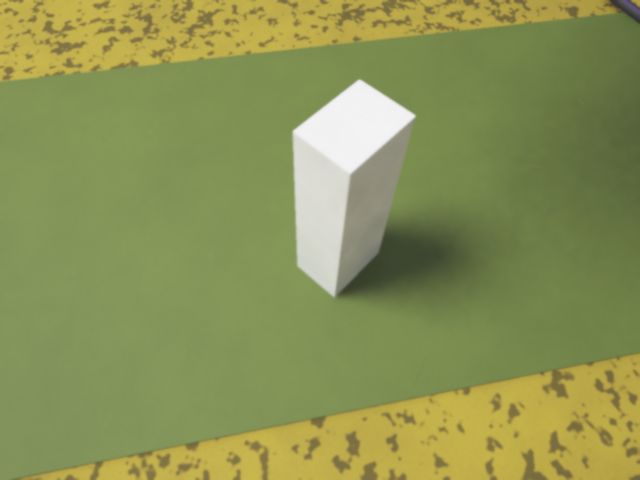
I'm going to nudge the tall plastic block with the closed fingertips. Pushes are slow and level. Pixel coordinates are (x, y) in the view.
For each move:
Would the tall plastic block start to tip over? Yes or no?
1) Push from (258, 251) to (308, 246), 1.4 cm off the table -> No
